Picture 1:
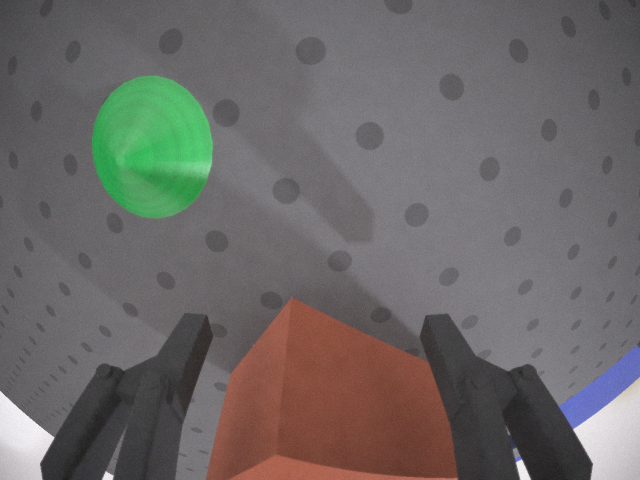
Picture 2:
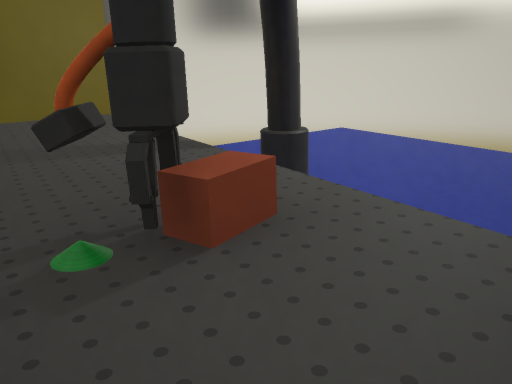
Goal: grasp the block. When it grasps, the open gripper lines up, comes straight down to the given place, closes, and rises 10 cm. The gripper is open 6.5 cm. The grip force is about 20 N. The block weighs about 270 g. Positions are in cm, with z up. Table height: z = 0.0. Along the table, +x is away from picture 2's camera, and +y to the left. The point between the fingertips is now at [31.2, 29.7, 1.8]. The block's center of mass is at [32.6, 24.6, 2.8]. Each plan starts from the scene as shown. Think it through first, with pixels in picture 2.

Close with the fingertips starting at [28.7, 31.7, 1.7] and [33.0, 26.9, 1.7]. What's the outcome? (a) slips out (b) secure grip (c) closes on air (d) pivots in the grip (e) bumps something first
Open fingertips: [131, 223] and [197, 204]
Their height above the table: 1.7 cm
Way in: a finger hits the block at [198, 160].
Answer: e

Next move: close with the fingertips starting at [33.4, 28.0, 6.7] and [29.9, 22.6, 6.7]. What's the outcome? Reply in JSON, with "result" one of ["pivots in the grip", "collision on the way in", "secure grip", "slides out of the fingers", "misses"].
Open fingertips: [181, 150] and [241, 157]
Their height above the table: 6.7 cm
Way in: clear.
Between the pads: nothing. They close 1.0 cm short of it.
Answer: {"result": "misses"}

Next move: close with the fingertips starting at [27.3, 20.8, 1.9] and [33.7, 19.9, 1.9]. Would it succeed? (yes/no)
Open fingertips: [265, 224] and [273, 198]
Their height above the table: 1.9 cm
Way in: a finger hits the block at [268, 156].
Answer: no

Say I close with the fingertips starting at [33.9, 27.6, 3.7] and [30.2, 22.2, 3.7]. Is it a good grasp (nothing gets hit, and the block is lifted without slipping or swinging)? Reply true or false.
Open fingertips: [189, 181] and [247, 191]
Their height above the table: 3.7 cm
Way in: clear.
The fingers overlap it by 1.9 cm from their tips.
Width at the pads: 5.5 cm
Once gripped, the pads press on it head-on.
Weight: about 270 g
Center of mass: [221, 193], 0.7 cm horizontally from the middle of where it's gripped
The pads can hold that.
Answer: true

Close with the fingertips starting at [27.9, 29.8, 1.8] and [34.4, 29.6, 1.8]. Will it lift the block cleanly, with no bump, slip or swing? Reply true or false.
Open fingertips: [152, 225] and [171, 200]
Their height above the table: 1.8 cm
Way in: clear.
The fingers overlap it by 3.9 cm from their tips.
They meet a corner or a slope.
That's too steep for friction to hold.
Answer: false

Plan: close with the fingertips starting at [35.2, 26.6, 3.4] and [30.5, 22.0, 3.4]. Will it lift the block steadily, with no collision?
Open fingertips: [202, 180] and [249, 193]
Their height above the table: 3.4 cm
Way in: clear.
The fingers overlap it by 2.2 cm from their tips.
Width at the pads: 5.7 cm
Once gripped, the pads press on it about 10° from head-on.
Weight: about 270 g
Center of mass: [221, 193], 0.5 cm horizontally from the middle of where it's gripped
The pads can hold that.
Answer: Yes
